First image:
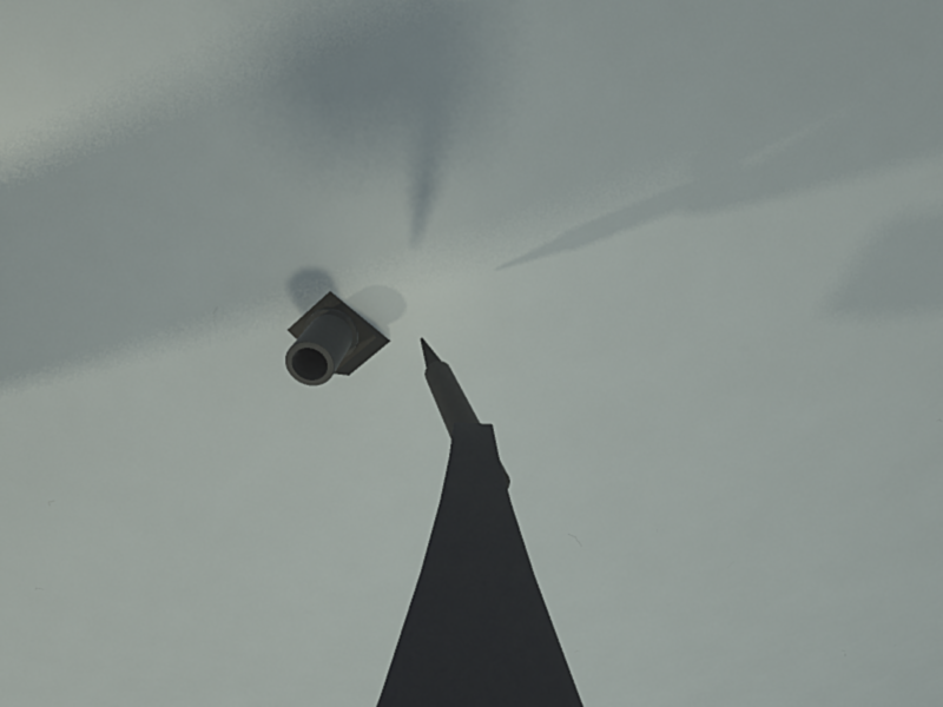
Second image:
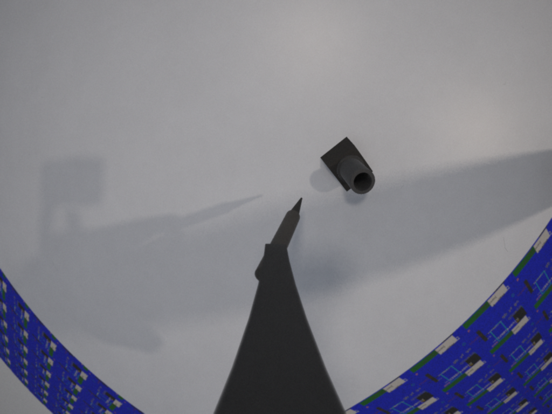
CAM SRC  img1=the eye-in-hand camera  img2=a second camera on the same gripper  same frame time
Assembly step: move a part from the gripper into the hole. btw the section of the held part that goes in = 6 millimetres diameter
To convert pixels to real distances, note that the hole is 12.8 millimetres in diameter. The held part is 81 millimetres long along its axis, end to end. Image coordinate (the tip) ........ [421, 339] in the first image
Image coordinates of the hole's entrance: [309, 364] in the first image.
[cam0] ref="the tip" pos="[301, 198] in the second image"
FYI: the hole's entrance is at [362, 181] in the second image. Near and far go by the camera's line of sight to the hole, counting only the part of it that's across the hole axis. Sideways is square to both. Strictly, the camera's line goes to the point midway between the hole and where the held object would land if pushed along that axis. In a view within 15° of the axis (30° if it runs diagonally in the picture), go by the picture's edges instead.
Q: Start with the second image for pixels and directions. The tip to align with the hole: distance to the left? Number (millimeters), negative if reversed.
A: -40
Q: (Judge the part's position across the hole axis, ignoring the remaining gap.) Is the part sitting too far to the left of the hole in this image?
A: Yes
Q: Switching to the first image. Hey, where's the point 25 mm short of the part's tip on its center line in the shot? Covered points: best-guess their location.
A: [436, 370]
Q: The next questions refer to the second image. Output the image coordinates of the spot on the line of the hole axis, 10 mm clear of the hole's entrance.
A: [367, 187]
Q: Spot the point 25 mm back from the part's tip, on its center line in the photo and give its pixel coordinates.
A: [293, 215]
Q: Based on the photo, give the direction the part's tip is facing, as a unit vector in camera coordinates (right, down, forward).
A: [0.26, -0.40, 0.88]
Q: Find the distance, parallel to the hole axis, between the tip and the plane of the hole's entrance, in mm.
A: 2 mm
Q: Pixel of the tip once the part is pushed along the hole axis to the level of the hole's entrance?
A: [301, 197]
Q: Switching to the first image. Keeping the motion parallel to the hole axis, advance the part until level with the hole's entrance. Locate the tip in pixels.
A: [422, 337]
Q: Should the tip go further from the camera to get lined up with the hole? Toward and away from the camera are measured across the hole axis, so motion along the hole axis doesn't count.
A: Yes
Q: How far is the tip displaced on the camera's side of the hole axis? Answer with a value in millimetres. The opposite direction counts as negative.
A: +29
